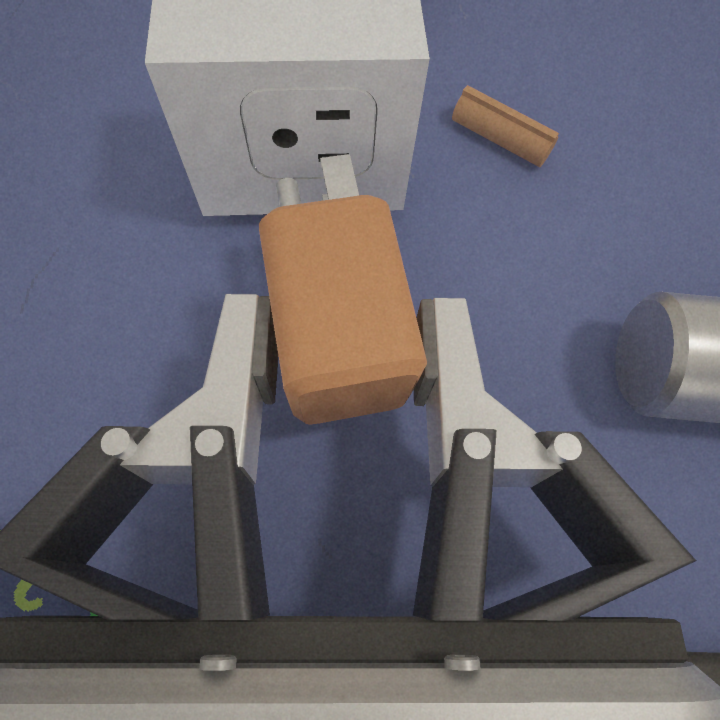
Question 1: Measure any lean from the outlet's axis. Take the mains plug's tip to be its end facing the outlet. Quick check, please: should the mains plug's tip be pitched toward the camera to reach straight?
No
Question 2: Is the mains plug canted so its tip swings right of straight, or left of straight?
Left
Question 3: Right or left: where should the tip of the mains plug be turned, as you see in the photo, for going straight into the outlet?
right
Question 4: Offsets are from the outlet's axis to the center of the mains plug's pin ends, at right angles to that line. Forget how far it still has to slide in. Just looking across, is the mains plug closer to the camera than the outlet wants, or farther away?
farther away
